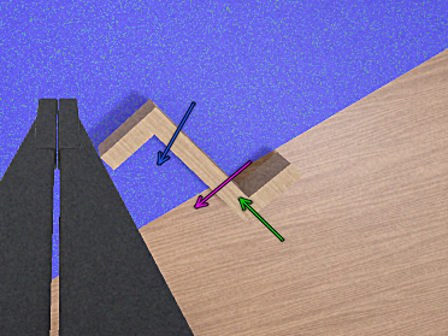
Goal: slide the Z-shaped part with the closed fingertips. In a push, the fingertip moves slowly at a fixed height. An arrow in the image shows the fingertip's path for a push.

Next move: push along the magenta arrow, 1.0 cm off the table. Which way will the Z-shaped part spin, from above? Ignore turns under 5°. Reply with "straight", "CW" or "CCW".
CW
